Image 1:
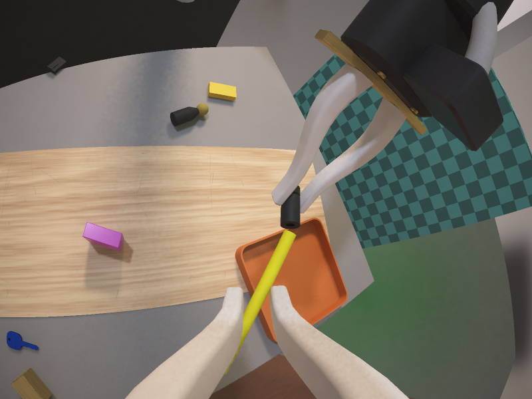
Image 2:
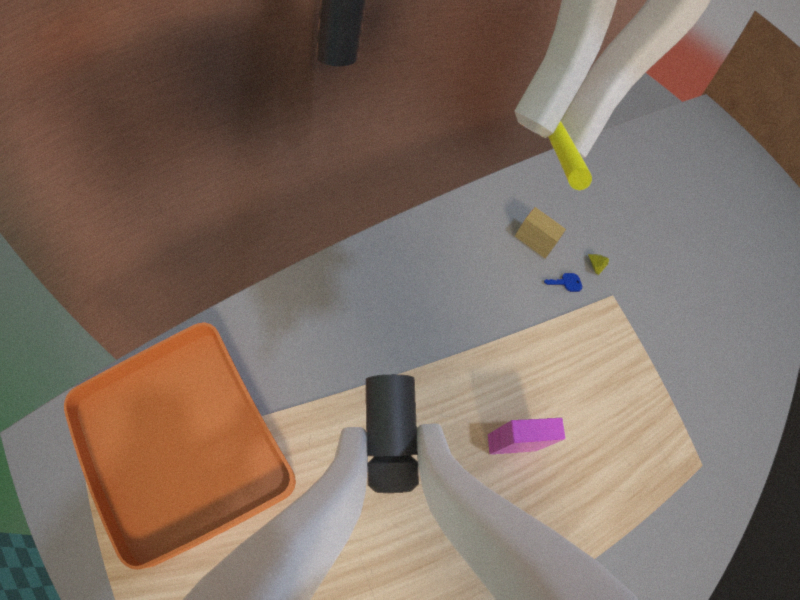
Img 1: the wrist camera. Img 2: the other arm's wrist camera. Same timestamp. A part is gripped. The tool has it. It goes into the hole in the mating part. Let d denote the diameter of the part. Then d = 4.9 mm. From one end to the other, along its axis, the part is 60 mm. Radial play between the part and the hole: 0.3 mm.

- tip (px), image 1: [290, 232]
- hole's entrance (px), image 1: [290, 225]
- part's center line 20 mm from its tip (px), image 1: [267, 280]
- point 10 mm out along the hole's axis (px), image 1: [289, 240]
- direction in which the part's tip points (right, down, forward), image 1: [0.44, -0.87, 0.23]
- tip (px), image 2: [580, 179]
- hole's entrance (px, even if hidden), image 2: [390, 379]
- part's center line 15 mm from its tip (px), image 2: [565, 149]
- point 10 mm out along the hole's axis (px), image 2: [388, 340]
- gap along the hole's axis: 28 mm
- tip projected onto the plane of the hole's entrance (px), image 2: [616, 316]
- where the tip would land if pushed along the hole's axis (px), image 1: [291, 171]
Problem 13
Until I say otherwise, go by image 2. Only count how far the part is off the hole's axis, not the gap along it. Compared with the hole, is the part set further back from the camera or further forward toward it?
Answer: Further forward
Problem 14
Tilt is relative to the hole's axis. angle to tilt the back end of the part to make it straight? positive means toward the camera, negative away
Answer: +26°
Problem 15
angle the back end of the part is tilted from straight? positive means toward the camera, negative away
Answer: -26°
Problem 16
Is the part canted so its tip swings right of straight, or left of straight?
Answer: Left
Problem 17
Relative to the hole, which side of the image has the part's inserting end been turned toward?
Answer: Left
